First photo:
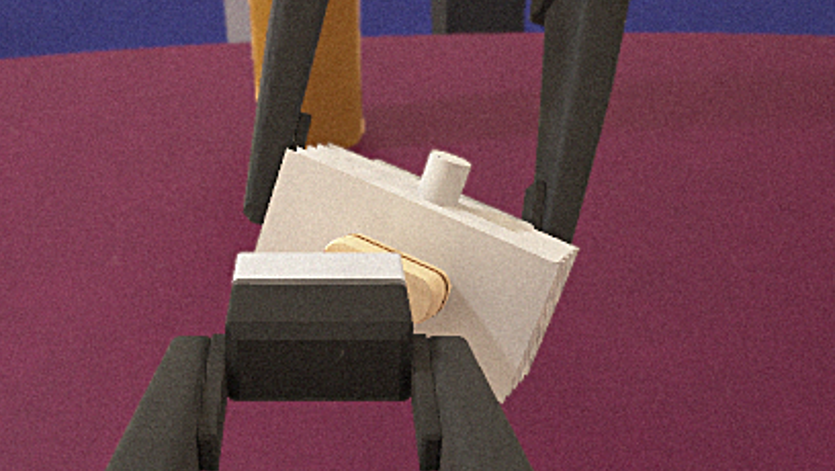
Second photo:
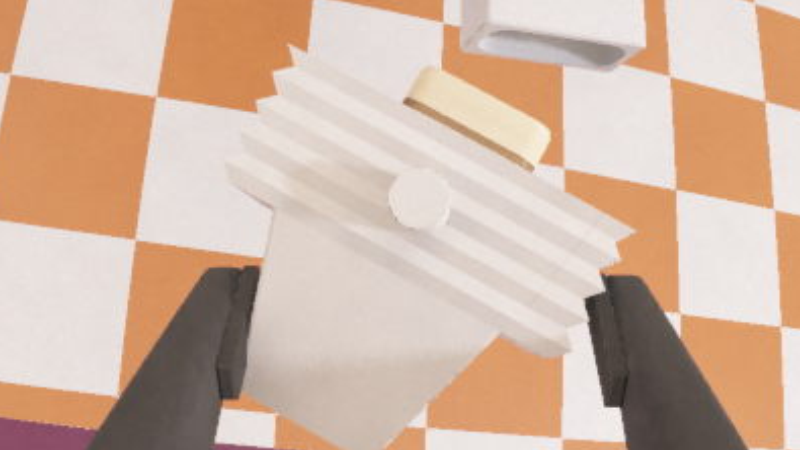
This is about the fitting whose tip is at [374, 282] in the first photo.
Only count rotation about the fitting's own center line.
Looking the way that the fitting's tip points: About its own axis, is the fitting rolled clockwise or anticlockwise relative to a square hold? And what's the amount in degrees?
Anticlockwise, 1.5°
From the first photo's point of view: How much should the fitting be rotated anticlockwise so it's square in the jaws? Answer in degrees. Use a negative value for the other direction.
1.5
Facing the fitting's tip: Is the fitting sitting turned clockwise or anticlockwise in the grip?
Clockwise
